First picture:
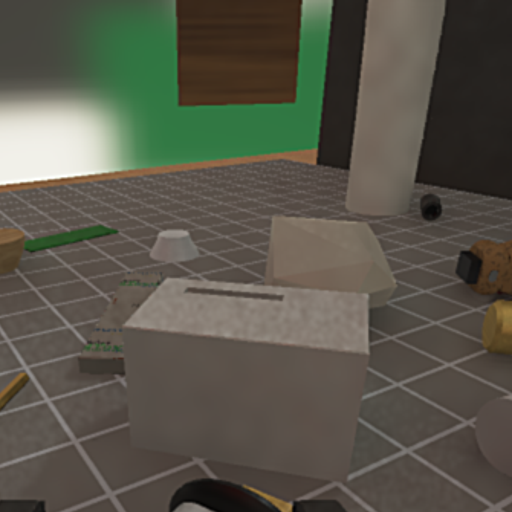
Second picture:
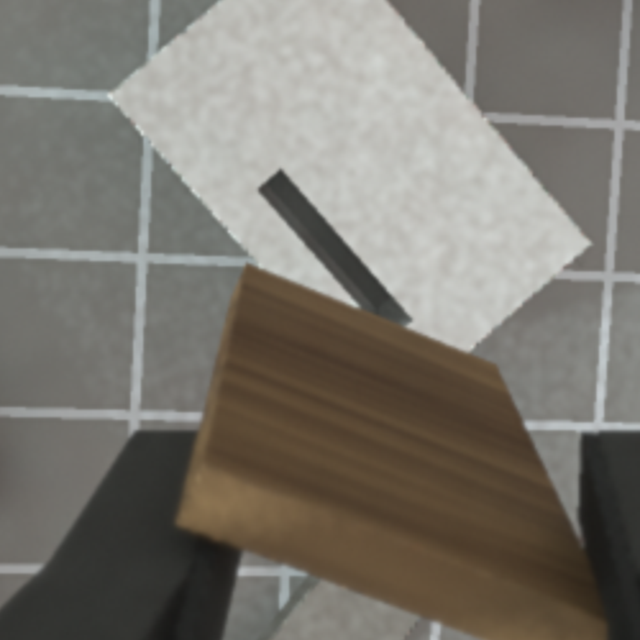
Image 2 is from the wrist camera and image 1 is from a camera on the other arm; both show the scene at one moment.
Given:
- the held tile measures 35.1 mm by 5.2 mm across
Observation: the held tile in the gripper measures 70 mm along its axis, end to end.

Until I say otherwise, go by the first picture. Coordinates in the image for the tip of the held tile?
(237, 104)

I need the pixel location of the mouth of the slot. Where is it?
(233, 293)

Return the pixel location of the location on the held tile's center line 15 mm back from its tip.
(238, 46)

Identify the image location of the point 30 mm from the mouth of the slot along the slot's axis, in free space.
(236, 208)

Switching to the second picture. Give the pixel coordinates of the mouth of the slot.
(335, 255)

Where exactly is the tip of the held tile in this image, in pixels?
(364, 331)

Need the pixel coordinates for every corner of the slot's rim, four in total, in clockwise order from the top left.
(256, 189), (281, 168), (413, 320), (389, 341)

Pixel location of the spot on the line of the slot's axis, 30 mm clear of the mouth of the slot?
(345, 286)

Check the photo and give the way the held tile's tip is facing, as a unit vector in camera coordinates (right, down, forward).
[-0.09, -0.12, 0.99]

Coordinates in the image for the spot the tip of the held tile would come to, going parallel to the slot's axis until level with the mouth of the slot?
(339, 256)

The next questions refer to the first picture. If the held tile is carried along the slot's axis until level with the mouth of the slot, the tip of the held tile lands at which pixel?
(231, 293)

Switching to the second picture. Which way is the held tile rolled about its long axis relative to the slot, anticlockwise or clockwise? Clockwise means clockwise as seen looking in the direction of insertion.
anticlockwise

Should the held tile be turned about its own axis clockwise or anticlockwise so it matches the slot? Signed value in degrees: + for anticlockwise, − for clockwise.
-26

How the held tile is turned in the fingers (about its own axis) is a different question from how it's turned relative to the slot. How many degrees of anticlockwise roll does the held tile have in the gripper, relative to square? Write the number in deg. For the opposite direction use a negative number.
-24

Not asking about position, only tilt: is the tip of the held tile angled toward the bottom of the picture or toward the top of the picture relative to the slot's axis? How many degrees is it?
3 degrees up

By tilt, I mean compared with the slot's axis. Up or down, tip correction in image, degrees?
Down 3°

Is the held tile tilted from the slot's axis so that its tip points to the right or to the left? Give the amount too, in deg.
2 degrees right

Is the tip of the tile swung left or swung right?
It's swung right.

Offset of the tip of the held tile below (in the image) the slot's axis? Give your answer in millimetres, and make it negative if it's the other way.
0.2
